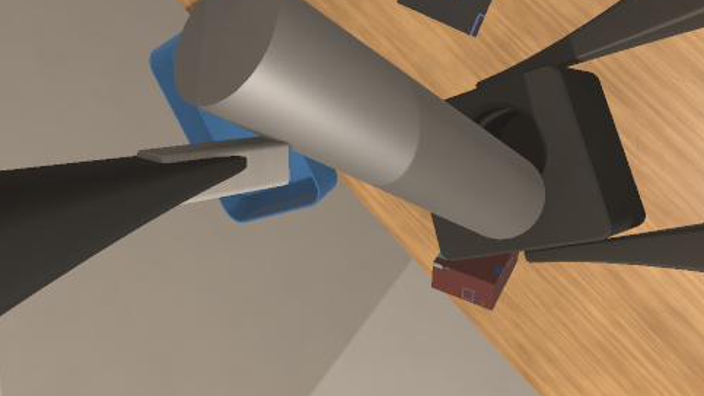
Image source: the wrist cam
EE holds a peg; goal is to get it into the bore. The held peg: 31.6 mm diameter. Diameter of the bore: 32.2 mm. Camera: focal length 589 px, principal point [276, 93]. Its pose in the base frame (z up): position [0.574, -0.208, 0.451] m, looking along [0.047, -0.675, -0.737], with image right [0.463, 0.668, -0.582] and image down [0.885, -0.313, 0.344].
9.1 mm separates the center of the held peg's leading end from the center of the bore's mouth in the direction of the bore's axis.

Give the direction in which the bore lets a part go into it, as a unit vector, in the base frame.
[0.41, -0.01, -0.91]

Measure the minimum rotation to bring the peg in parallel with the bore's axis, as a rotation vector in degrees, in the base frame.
[5, 17, 2]

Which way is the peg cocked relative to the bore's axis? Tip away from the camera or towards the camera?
Away

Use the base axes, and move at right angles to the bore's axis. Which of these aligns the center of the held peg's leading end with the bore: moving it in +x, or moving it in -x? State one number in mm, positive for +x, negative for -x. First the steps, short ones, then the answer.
Move down in the image ≈ -16.4 mm, along [0.91, -0.13, 0.40]
Move away from the camera ≈ 2.2 mm, along [-0.12, -0.99, -0.05]
x: -16.4 × 0.91 + 2.2 × -0.12 = -15.2 mm
=> -15.2

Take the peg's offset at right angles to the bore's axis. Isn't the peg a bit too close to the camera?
Yes
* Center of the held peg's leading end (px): [500, 195]
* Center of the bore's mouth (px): [498, 149]
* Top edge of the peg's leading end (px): [498, 153]
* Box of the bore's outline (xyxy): [459, 107, 541, 192]
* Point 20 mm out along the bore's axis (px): [472, 151]
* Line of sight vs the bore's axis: 25°
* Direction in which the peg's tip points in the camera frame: [0.67, 0.36, 0.65]
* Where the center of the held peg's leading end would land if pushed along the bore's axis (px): [511, 193]
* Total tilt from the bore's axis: 18°
